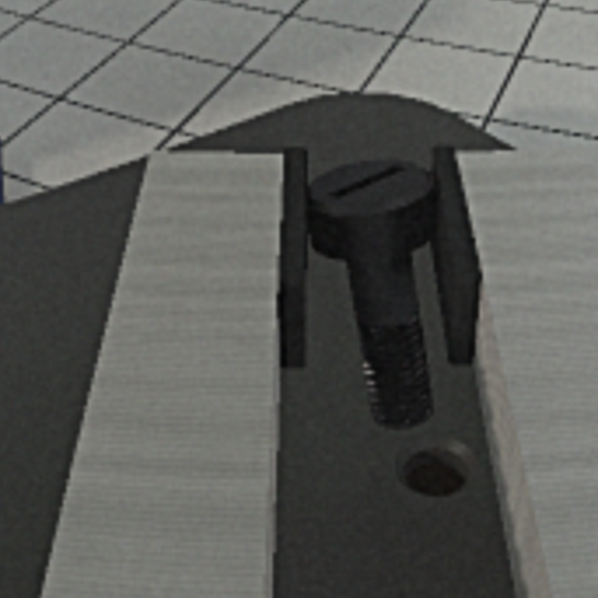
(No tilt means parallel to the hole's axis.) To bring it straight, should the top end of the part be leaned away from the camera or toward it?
Lean it 12 degrees toward the camera.
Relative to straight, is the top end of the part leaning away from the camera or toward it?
It leans 12 degrees away from the camera.
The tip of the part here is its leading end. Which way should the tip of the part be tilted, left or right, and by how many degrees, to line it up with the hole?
Left, 10 degrees
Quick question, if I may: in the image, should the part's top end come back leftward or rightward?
It should come back 10° rightward.
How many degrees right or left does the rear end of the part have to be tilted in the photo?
10° right.
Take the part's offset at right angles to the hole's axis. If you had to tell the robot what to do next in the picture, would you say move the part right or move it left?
I'd say move it right.
